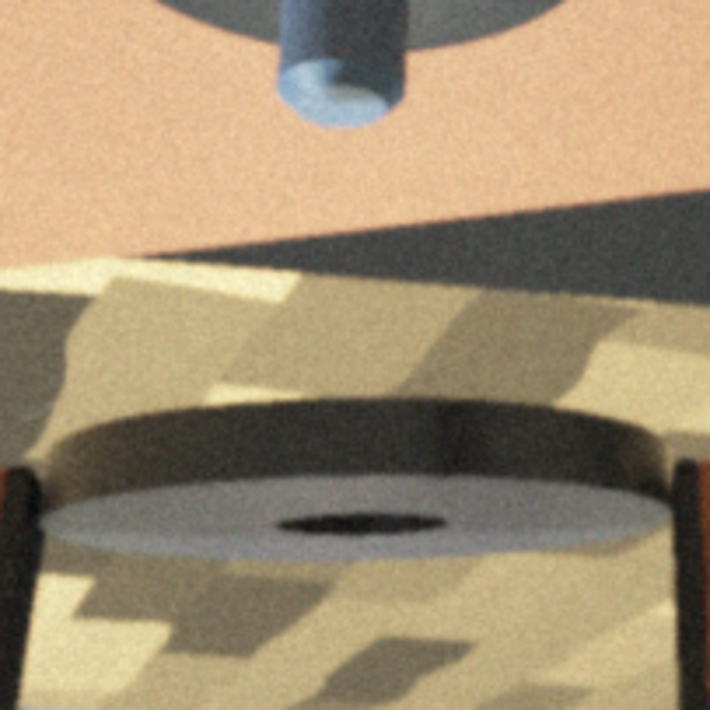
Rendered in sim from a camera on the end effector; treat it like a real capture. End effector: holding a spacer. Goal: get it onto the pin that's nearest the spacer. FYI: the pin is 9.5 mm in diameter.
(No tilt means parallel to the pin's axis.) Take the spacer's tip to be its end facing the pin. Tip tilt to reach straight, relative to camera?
7.8° away from the camera.
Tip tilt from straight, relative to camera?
7.8° toward the camera.
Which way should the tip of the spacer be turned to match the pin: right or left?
Right
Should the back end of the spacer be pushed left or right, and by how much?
Left, 1.7°
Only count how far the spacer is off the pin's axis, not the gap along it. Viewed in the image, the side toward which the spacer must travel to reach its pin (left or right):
Left
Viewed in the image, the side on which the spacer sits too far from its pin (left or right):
Right
